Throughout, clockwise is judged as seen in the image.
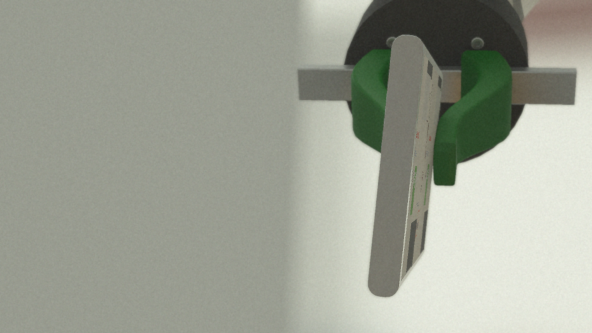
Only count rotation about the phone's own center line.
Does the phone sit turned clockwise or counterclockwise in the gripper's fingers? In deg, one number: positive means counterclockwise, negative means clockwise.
-4
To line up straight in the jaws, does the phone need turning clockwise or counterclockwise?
counterclockwise
